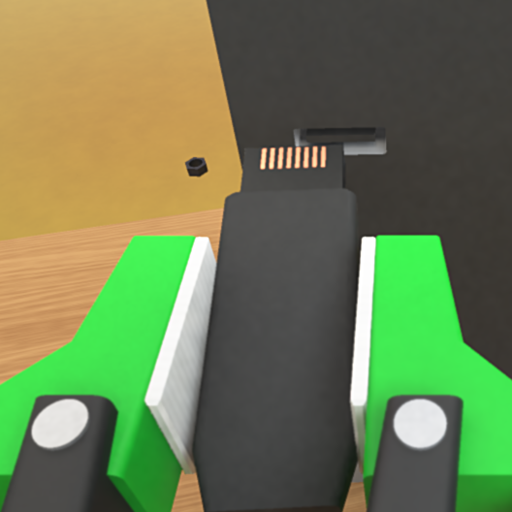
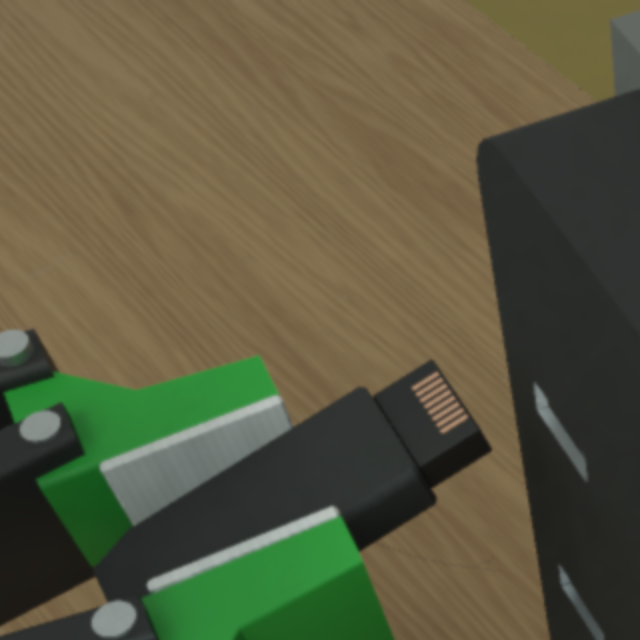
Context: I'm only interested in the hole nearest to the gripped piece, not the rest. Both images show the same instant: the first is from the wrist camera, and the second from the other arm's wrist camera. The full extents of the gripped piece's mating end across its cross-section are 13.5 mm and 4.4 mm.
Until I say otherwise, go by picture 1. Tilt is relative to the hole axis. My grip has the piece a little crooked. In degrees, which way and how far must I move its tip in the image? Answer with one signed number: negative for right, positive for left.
-3.8°
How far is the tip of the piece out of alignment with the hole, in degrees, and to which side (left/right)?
3.8 degrees, left
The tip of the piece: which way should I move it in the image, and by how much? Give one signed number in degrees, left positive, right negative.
-3.8°
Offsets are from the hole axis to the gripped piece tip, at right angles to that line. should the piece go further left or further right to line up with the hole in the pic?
further right
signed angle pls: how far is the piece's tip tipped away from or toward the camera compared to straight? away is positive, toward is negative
-14.0°
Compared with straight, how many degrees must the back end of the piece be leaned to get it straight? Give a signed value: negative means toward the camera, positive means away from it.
-14.0°
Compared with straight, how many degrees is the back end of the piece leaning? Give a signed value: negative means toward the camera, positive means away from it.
+14.0°
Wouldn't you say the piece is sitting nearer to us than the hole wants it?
Yes
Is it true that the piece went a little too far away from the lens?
No
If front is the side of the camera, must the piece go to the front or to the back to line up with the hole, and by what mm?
To the back, 3 mm.
